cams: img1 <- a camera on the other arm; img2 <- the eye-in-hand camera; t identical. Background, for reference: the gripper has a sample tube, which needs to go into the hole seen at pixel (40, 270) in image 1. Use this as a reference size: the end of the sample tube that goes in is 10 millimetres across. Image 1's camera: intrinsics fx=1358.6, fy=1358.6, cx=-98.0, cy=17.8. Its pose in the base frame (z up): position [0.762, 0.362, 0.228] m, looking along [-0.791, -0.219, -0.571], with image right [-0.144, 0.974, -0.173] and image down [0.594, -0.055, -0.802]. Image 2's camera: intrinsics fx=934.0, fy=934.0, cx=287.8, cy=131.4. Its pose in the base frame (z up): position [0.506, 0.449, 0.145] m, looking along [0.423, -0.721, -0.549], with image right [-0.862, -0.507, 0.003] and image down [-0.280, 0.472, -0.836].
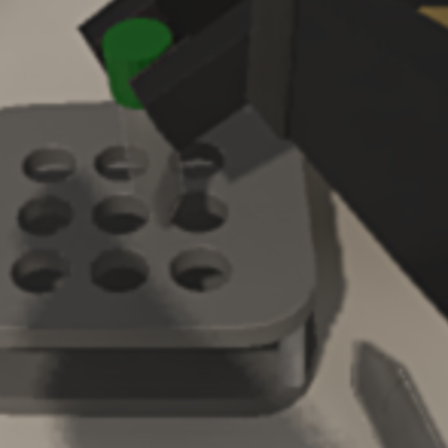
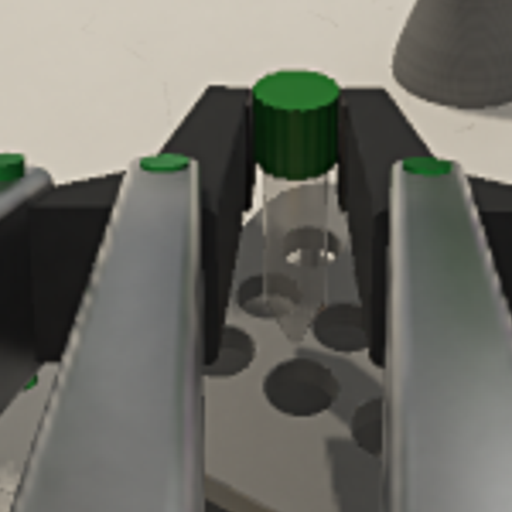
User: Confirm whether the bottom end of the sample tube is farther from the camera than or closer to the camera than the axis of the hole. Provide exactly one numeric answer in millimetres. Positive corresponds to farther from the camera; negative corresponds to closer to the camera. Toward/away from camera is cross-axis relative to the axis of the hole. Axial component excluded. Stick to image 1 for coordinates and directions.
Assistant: +7.5

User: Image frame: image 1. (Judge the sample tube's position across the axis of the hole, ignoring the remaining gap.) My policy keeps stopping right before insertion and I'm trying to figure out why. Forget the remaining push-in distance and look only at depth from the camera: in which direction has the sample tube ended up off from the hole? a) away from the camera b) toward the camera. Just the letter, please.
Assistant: a

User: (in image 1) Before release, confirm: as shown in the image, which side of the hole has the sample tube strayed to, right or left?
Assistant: Right

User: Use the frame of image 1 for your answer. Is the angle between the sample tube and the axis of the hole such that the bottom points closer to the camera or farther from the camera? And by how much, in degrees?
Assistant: 1° farther

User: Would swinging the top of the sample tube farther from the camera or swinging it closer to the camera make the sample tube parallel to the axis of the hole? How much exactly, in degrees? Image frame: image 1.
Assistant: 1° farther

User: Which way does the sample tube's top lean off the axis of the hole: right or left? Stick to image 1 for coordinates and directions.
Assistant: left

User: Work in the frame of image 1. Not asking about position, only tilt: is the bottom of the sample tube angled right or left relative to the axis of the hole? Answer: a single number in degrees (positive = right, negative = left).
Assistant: +2

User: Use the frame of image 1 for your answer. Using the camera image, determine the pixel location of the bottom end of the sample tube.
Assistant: (162, 222)

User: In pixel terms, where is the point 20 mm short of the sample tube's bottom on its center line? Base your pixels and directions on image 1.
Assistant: (152, 150)

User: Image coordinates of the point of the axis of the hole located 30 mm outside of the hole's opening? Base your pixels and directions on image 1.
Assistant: (21, 159)

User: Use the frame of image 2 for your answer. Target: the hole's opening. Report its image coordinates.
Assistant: (311, 246)

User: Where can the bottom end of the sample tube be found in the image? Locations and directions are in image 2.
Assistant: (294, 337)

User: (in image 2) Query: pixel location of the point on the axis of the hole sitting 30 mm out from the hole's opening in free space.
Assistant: (313, 115)

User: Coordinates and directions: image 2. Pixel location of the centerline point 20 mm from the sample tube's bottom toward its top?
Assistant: (295, 243)

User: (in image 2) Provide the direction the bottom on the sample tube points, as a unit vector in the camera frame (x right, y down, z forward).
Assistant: [0.00, 0.86, 0.51]

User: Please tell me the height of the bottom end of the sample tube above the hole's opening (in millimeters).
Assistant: 2.1

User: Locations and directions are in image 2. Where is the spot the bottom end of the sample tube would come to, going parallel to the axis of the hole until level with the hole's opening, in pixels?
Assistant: (294, 346)

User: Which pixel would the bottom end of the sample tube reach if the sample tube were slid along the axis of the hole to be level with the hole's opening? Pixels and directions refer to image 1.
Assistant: (163, 230)

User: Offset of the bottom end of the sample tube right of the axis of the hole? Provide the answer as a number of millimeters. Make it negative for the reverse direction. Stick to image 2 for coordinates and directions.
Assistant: -2.7

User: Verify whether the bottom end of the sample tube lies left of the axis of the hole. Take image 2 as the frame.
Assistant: yes
